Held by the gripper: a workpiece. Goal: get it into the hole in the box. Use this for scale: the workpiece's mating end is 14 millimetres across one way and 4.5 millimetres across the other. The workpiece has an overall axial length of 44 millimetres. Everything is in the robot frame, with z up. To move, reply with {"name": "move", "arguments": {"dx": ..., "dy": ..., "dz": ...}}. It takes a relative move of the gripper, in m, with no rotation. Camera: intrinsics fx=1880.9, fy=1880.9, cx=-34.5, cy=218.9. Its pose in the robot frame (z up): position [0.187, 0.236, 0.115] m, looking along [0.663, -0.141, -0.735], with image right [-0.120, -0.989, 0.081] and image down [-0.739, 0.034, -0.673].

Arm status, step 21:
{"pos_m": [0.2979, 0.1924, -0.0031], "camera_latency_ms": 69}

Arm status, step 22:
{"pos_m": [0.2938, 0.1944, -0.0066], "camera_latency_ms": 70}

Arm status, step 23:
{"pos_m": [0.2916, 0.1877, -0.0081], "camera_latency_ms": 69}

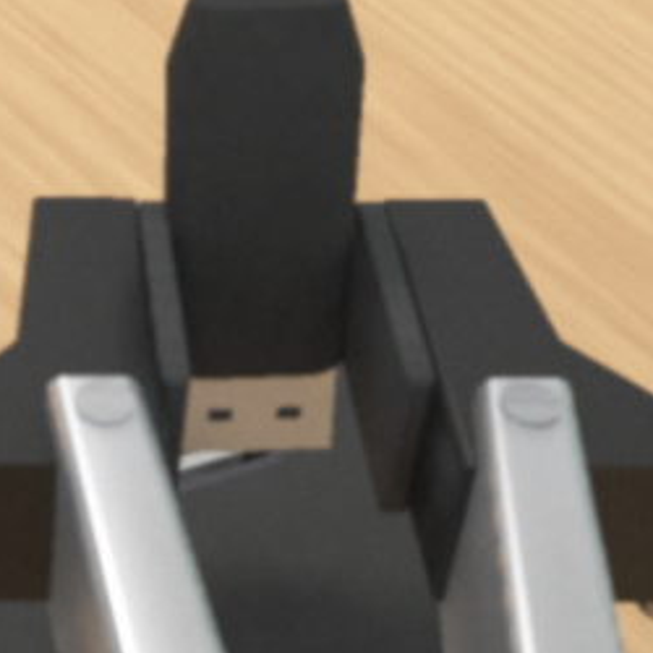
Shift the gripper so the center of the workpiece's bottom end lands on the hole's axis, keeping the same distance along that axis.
{"name": "move", "arguments": {"dx": 0.0070, "dy": 0.0016, "dz": 0.0000}}
